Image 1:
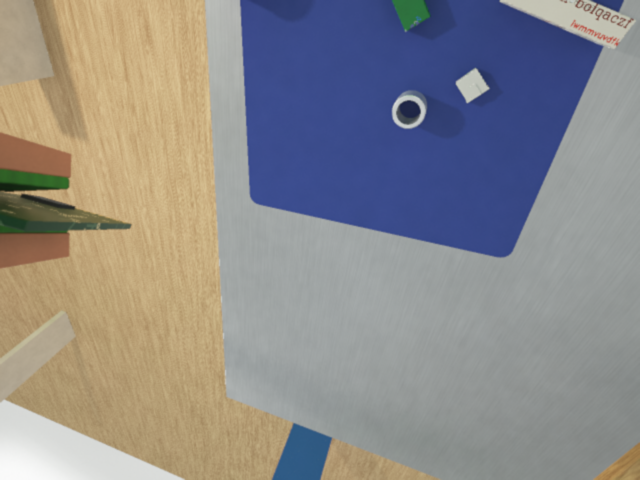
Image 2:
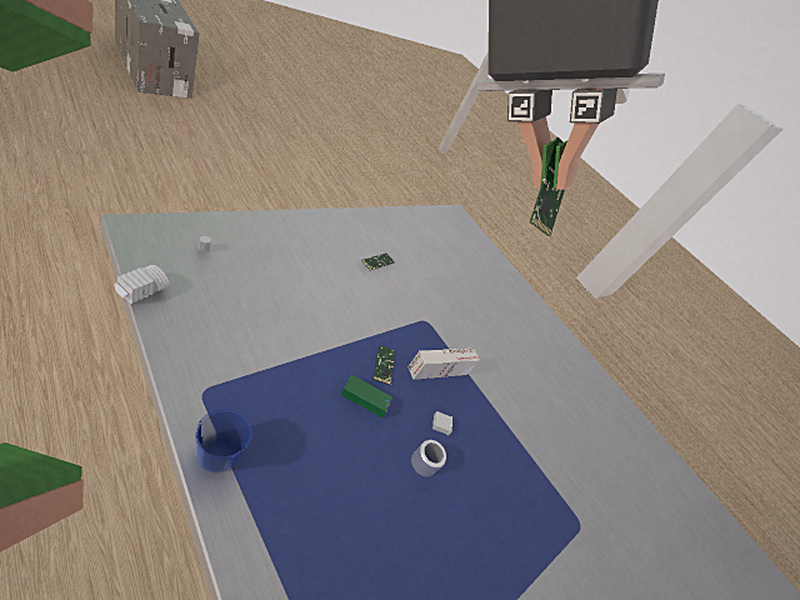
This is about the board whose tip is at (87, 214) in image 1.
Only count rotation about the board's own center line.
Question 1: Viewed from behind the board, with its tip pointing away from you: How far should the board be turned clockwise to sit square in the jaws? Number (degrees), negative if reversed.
-16
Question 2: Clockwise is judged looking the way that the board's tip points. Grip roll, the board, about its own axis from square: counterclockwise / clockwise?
clockwise
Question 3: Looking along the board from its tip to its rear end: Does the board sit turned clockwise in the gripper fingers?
no
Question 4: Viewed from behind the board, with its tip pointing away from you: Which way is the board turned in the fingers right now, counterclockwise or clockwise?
clockwise
